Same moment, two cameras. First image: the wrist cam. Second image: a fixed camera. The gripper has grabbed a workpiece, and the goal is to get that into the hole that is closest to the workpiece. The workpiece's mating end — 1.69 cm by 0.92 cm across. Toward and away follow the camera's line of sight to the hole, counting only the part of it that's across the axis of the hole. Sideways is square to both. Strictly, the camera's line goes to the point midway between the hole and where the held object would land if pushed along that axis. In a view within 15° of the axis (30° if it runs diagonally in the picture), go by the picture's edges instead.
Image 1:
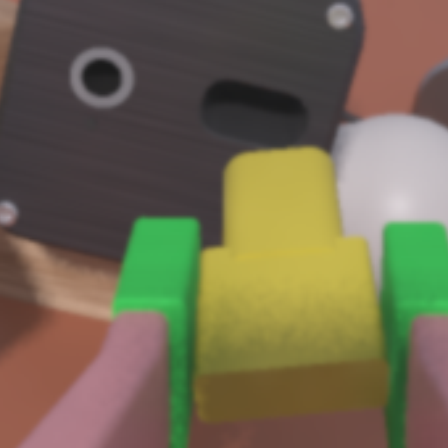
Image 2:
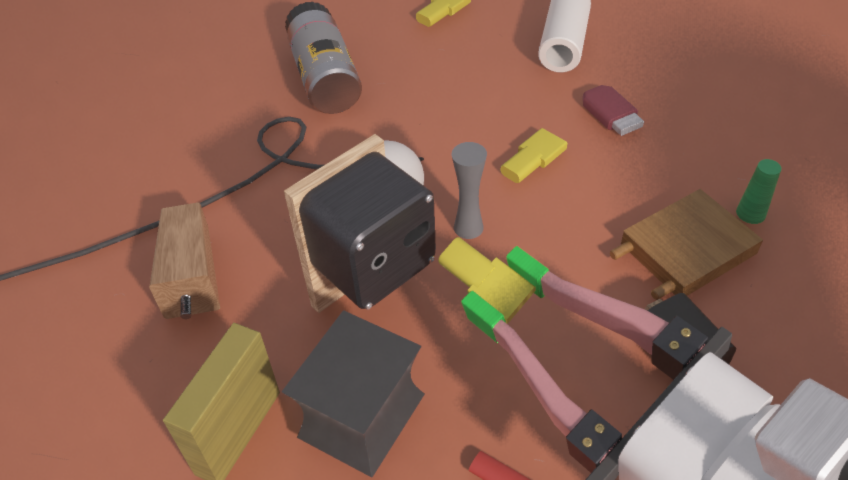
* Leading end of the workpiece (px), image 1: (280,174)
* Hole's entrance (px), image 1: (254,115)
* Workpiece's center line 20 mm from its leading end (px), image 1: (284,252)
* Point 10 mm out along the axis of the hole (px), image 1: (252,138)
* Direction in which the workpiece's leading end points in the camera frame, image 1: [-0.06, -0.43, 0.90]
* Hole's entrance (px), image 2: (416,234)
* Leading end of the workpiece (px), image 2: (448,250)
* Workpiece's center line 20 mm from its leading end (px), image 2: (478,272)
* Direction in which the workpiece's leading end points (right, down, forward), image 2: [-0.74, -0.57, 0.36]
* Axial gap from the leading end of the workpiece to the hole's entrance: 18.7 mm
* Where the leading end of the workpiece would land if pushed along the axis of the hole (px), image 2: (424,230)
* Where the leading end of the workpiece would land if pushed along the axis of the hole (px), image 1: (281,129)
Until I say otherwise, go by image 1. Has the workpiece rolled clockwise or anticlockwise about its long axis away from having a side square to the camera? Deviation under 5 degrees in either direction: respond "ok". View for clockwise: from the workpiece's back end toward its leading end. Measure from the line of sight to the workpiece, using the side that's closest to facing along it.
ok
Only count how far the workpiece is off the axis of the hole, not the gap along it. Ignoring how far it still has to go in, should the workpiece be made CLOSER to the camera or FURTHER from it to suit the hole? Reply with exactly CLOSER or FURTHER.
CLOSER
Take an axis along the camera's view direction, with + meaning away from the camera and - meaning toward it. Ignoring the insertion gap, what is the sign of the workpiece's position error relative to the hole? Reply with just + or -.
+
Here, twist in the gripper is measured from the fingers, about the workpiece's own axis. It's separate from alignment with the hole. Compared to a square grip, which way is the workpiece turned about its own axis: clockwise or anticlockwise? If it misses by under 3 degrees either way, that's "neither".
Anticlockwise
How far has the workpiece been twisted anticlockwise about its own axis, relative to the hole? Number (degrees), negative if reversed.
19.4
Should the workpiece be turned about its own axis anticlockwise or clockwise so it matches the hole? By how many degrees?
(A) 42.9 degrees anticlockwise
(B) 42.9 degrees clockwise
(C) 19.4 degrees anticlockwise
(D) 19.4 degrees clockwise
D
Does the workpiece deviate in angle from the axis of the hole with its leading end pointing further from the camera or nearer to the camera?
Nearer
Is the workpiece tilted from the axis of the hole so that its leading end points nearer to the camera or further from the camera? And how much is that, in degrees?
Nearer, 8.2 degrees
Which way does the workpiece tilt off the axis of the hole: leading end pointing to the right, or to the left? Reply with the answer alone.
Left
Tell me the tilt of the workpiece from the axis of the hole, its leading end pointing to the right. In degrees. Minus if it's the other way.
-3.3
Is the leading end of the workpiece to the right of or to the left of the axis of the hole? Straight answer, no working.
Right
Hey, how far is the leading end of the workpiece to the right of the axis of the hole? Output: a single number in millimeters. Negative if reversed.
4.7
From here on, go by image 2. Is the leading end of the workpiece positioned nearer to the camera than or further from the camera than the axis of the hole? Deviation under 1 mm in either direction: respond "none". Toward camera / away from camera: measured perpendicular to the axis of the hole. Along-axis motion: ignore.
Further
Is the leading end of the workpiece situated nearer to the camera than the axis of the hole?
No
